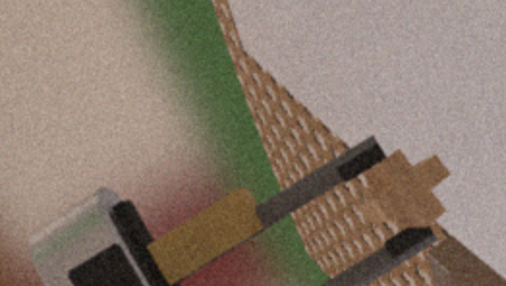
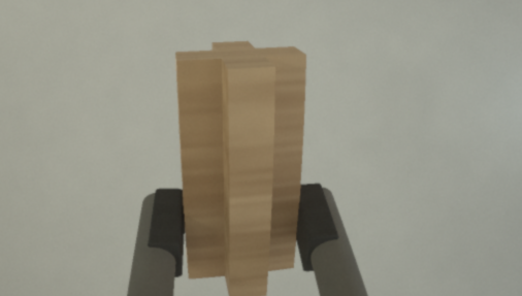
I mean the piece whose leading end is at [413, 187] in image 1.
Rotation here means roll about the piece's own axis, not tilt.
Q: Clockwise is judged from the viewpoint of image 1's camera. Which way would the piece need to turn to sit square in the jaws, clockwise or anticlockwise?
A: Clockwise
